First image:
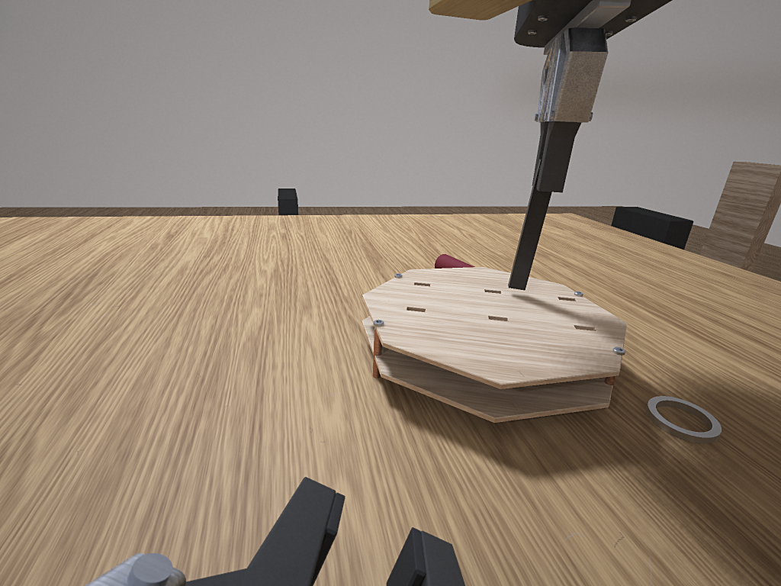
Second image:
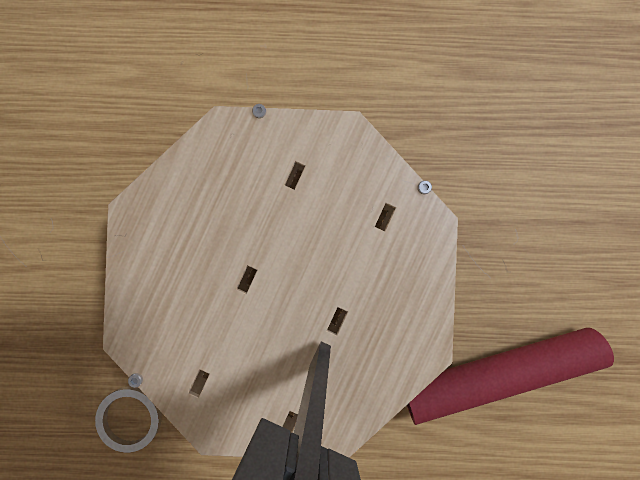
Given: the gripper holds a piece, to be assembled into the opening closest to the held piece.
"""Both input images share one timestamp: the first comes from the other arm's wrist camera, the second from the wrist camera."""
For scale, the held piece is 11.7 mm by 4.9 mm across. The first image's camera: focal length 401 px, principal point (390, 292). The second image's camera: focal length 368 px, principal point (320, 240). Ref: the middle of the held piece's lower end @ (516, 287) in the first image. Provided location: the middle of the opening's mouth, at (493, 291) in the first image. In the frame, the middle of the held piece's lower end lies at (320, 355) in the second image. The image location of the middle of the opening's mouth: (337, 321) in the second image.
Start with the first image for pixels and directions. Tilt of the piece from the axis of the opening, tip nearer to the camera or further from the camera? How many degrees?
further, 2°
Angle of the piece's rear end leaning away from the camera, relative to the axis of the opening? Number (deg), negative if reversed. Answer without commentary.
-2
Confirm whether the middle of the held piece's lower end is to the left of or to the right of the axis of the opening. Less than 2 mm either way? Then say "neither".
right
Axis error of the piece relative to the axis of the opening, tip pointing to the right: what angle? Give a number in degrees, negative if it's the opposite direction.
-4
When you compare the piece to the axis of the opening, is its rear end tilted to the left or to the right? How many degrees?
right, 4°
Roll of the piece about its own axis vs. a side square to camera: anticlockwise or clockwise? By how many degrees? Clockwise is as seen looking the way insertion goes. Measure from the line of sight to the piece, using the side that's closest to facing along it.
Hard to tell from this view: probably between 5° clockwise and 23° anticlockwise. I'd look again from closer, or from another side.
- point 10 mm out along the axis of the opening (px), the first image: (495, 278)
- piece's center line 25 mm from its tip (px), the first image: (525, 255)
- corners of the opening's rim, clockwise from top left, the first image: (484, 289), (501, 291), (501, 293), (485, 291)
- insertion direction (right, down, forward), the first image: [-0.05, 0.92, 0.39]
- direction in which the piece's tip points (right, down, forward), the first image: [-0.10, 0.90, 0.43]
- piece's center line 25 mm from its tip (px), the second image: (316, 379)
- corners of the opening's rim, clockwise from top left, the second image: (337, 307), (347, 311), (336, 335), (326, 330)
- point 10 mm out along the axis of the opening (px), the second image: (338, 326)
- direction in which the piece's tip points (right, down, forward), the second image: [0.06, -0.04, 1.00]
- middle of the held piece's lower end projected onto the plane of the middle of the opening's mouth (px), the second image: (320, 351)
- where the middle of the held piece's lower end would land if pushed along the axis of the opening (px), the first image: (515, 294)
